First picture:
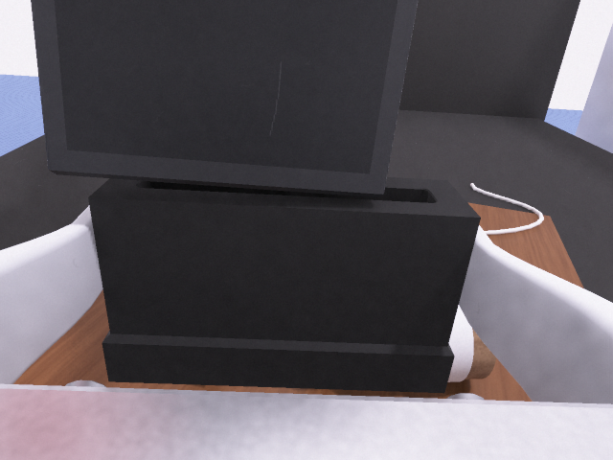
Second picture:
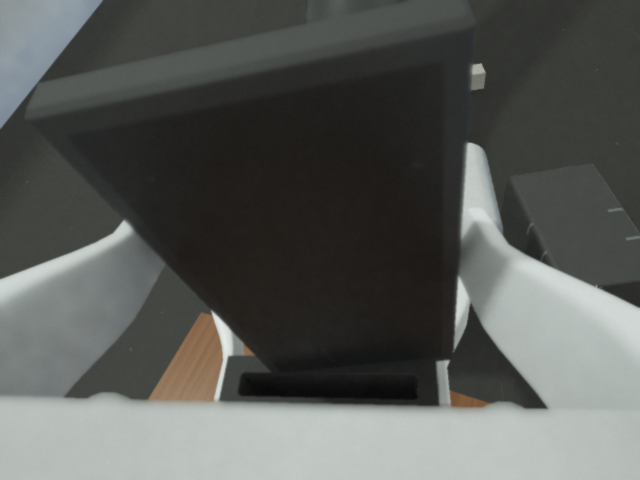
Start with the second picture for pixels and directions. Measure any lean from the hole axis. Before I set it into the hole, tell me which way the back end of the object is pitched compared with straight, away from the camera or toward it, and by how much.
Toward the camera by 4°
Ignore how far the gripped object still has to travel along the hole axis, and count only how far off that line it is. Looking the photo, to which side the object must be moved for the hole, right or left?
Left
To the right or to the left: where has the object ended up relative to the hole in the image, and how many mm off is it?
To the right, 15 mm
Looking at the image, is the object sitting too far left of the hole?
No
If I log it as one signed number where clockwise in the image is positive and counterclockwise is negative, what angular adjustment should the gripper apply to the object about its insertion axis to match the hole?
5°
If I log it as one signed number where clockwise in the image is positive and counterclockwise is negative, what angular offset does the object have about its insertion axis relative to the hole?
-5°
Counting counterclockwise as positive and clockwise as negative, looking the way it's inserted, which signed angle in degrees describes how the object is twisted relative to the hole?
5°
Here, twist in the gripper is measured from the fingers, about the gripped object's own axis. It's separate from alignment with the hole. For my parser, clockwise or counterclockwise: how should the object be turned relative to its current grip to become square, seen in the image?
clockwise
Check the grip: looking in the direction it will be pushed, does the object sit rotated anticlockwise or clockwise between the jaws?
It sits rotated anticlockwise between the jaws.
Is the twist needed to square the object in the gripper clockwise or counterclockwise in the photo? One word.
clockwise
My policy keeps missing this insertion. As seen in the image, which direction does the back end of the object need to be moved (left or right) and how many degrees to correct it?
Right, 4 degrees
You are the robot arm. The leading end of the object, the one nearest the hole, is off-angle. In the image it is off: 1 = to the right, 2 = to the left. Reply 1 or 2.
1
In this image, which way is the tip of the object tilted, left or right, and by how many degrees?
Right, 4 degrees
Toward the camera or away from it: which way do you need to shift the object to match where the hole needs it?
Toward
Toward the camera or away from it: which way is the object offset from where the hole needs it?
Away
